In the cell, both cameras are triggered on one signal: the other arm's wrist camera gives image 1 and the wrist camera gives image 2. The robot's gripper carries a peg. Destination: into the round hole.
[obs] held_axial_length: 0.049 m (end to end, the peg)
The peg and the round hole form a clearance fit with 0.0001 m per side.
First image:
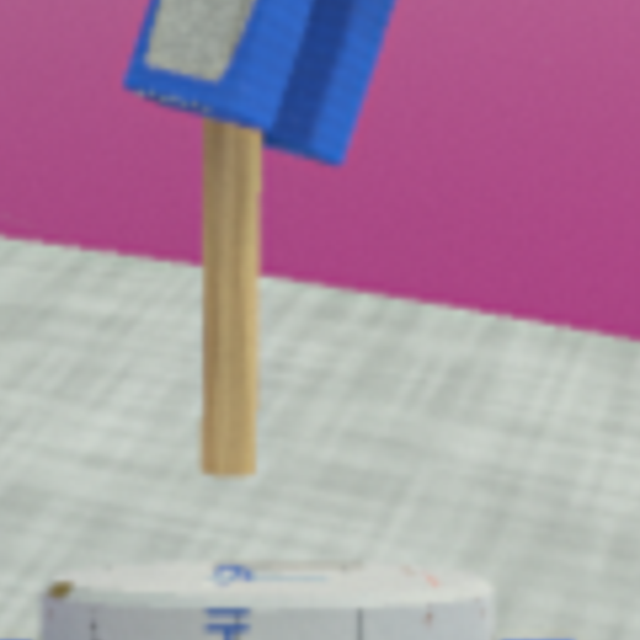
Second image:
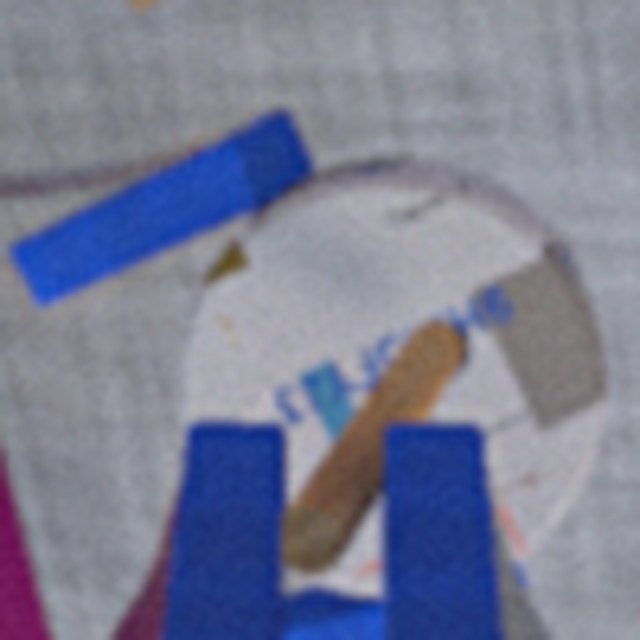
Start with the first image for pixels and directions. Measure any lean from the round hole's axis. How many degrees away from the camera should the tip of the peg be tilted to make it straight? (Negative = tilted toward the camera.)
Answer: -11°
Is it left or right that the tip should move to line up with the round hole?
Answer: Right
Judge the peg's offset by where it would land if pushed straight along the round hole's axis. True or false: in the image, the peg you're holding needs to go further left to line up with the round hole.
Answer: False
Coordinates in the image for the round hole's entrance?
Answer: (249, 571)
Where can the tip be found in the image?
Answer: (228, 471)
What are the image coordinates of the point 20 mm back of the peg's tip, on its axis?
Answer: (230, 276)
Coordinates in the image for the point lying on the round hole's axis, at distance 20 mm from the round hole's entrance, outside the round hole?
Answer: (249, 375)
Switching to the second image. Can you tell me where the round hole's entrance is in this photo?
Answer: (440, 350)
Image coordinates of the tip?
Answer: (436, 349)
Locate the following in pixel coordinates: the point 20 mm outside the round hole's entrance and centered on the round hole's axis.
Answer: (433, 395)
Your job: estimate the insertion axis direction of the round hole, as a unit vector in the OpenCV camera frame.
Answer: [0.11, -0.22, 0.97]
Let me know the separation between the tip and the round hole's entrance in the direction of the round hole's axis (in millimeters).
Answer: 10.2
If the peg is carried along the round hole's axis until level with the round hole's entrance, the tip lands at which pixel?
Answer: (439, 328)
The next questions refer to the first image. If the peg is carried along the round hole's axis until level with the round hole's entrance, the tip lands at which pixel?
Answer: (228, 570)
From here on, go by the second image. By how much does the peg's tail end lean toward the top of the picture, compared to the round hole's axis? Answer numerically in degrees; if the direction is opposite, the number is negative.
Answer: -6
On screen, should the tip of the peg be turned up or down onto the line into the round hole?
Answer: down
